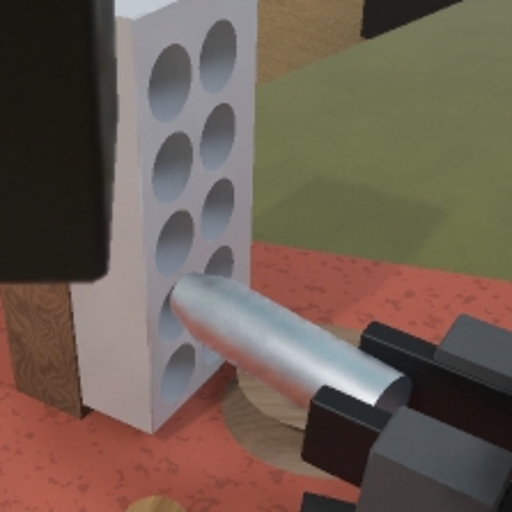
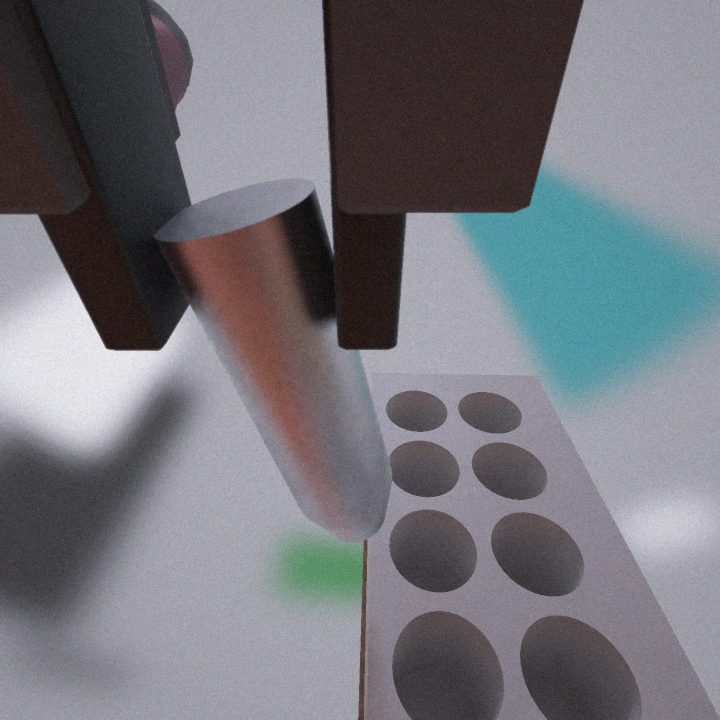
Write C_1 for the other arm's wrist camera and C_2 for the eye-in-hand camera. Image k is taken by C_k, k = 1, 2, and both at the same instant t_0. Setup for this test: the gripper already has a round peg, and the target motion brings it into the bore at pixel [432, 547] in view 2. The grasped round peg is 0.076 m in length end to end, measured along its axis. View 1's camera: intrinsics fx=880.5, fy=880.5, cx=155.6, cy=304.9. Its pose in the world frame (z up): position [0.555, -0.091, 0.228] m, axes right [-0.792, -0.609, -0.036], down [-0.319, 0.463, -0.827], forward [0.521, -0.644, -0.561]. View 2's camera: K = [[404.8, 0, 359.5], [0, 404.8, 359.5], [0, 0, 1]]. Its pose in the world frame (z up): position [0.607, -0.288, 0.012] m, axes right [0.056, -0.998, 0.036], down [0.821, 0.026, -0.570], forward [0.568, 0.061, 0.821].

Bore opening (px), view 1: [175, 243]
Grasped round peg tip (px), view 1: [186, 293]
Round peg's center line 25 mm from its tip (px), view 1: [244, 327]
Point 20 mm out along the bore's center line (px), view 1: [225, 259]
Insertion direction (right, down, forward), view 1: [-0.82, -0.29, 0.49]
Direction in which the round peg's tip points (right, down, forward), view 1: [-0.69, -0.43, 0.58]
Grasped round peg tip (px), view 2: [356, 513]
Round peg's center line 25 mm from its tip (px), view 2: [330, 448]
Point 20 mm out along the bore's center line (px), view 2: [440, 502]
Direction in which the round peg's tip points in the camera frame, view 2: [0.21, 0.78, 0.59]
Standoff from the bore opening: 18 mm
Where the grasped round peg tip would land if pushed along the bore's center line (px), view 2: [357, 553]
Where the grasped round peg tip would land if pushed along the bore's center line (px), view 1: [140, 277]
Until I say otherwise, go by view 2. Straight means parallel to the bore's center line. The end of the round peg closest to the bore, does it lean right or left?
It leans right.
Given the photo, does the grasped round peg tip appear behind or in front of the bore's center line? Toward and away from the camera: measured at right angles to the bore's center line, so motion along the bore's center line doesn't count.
In front
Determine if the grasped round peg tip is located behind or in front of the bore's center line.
In front
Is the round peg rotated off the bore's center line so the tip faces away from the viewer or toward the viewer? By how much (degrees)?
4.4 degrees away
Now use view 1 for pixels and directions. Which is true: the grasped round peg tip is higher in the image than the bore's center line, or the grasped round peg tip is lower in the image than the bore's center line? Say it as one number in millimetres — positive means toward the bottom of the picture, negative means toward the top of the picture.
14
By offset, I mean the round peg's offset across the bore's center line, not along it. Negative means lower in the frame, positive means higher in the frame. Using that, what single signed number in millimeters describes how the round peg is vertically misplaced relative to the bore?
-14 mm
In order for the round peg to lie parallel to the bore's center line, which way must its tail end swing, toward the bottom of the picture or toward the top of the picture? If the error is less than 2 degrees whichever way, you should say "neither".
Up
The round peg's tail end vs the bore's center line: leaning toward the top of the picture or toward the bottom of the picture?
Down
